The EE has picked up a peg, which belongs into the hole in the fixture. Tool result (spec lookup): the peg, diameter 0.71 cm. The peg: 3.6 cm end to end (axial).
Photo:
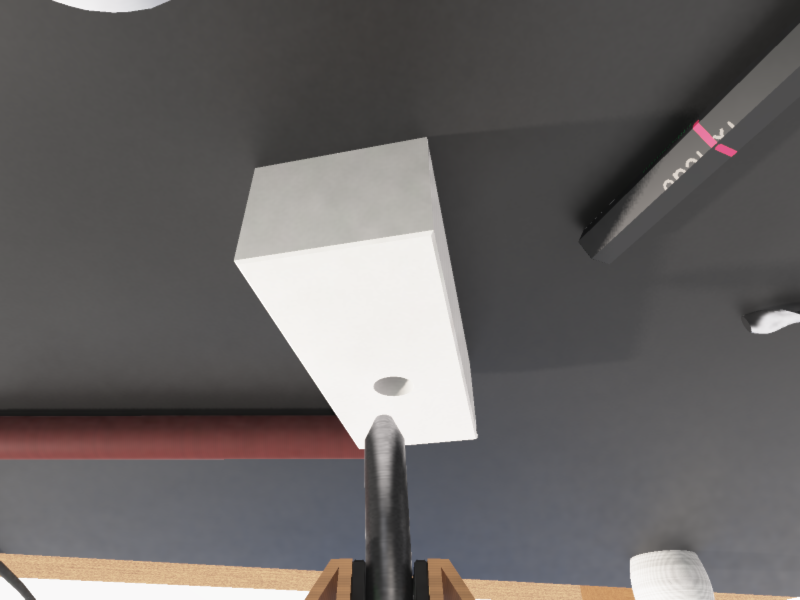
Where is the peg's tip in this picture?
(383, 418)

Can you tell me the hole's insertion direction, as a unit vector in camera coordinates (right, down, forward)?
[0.00, -0.79, 0.61]

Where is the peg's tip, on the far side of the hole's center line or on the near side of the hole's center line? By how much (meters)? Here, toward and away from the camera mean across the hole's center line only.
0.0035 m to the near side

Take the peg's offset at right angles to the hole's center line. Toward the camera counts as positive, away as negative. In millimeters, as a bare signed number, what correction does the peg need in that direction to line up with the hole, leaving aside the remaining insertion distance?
-3.5

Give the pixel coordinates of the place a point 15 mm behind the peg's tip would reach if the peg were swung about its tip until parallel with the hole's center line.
(383, 504)

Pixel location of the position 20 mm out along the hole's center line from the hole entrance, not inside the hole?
(394, 490)

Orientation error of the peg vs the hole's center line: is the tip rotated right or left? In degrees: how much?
2 degrees left

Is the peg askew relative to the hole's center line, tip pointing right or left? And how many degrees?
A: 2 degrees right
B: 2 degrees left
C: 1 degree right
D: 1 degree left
B

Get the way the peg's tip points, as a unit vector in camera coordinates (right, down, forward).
[-0.04, -0.79, 0.61]

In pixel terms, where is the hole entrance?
(393, 386)

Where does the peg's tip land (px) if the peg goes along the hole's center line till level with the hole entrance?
(383, 377)

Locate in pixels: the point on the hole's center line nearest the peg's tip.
(393, 426)

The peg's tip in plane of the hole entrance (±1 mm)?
no
